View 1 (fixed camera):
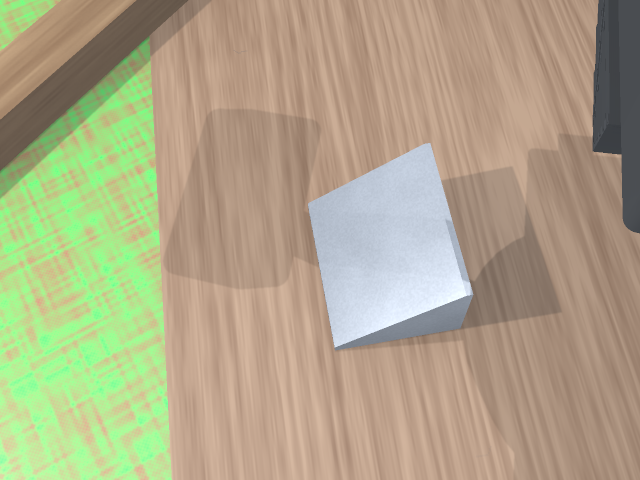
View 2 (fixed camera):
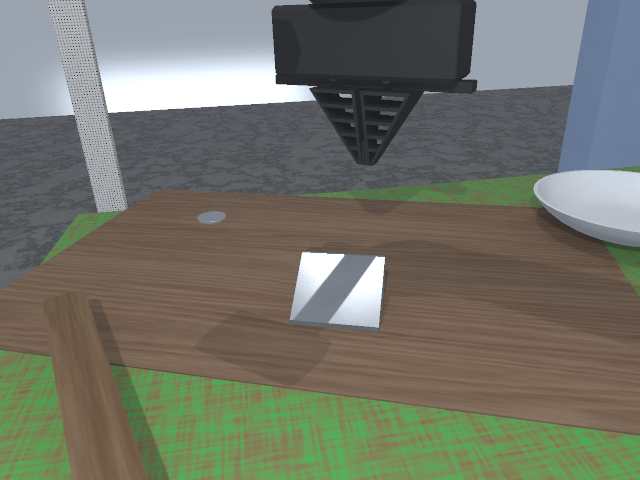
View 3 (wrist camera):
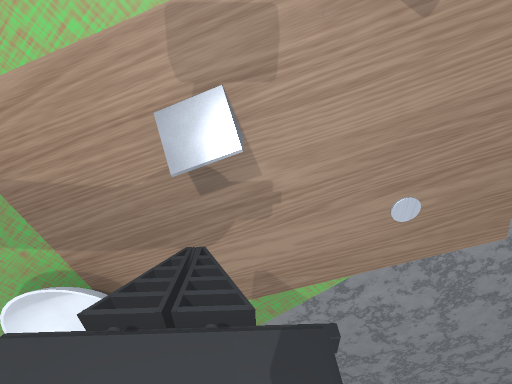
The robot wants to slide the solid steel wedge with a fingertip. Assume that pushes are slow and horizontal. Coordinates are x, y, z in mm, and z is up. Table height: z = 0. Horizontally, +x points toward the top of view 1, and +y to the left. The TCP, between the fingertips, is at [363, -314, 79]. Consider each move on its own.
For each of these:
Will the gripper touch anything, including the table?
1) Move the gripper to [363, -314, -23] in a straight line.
Yes
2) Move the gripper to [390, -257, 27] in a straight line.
No
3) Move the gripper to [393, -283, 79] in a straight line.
No
